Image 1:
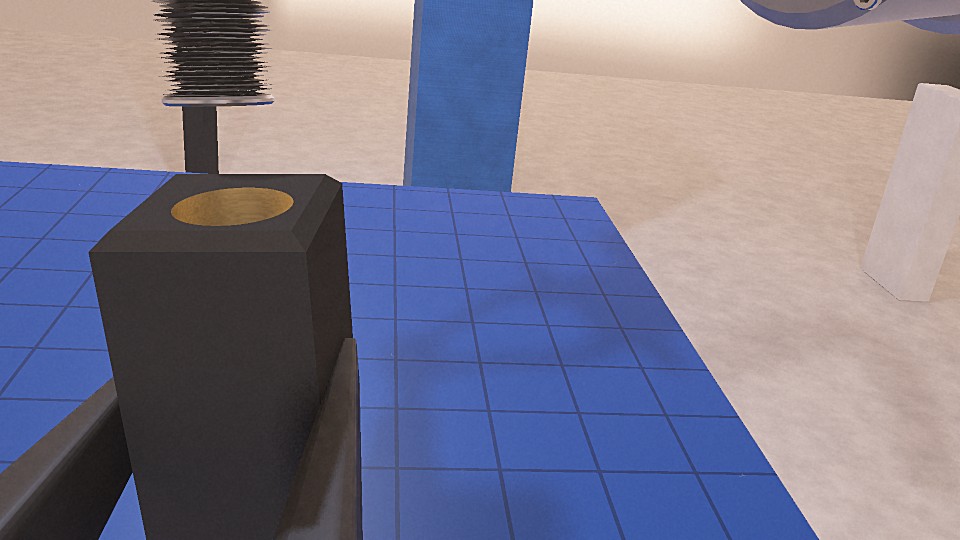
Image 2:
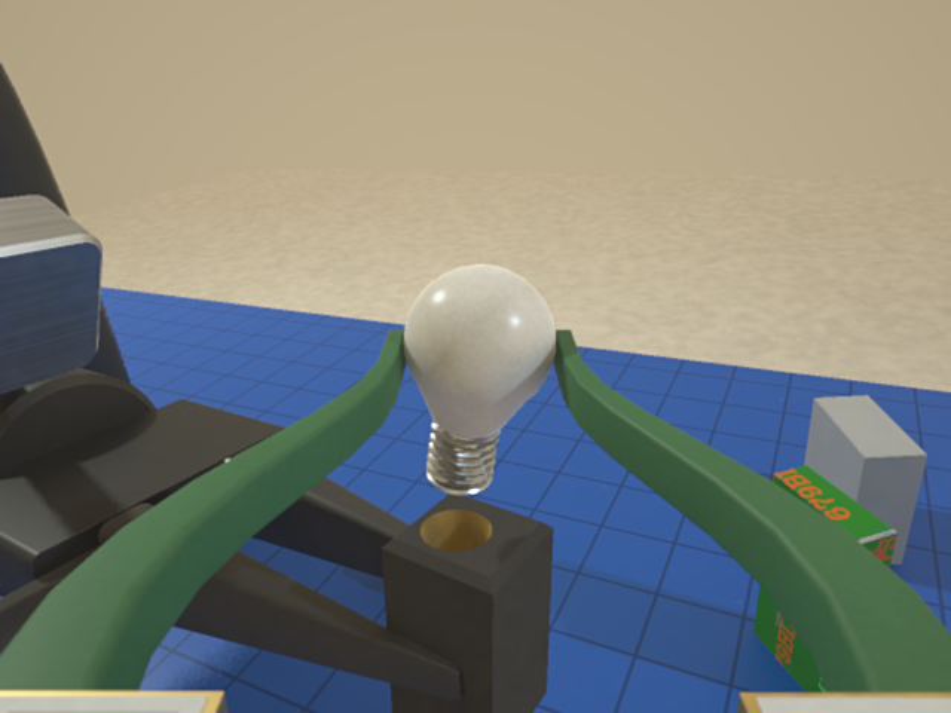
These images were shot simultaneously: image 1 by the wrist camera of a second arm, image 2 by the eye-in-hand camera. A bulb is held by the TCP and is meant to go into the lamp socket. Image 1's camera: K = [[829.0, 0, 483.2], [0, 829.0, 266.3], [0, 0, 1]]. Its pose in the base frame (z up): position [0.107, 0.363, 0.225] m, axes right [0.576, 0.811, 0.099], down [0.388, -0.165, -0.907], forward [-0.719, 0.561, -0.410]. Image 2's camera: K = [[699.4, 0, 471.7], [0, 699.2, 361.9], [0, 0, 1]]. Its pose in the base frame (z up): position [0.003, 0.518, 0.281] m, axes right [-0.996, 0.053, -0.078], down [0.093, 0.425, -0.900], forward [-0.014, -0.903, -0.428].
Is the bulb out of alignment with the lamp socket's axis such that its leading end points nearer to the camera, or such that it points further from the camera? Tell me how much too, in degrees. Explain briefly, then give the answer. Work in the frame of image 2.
If it were straight, the bulb would be seen about 59° from end-on
It's seen about 55° from end-on
Its rear end leans 59 - 55 = 4° nearer to the camera, so its leading end points further from the camera
Answer: Further, 4°
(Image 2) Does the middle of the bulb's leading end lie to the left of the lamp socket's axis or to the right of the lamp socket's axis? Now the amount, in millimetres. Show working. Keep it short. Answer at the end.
Leading end at [458, 476], lamp socket at [456, 529]
Gap along the axis ≈ 13.1 mm
Pushed straight in, it lands at [459, 529]
Its miss has a component of 2.8 px to the right
Scale that way ≈ 4.69 px/mm
Offset = 2.8 / 4.69 = 0.6 mm
Answer: Right, 0.6 mm
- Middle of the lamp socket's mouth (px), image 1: [233, 205]
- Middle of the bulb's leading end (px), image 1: [219, 104]
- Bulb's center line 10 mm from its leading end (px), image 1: [212, 20]
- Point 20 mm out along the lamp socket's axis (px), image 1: [213, 47]
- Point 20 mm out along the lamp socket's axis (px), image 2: [454, 446]
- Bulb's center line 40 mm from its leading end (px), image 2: [486, 296]
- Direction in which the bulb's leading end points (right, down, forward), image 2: [-0.14, 0.89, 0.44]
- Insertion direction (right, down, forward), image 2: [0.01, 0.93, 0.36]
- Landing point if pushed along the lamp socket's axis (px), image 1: [232, 204]
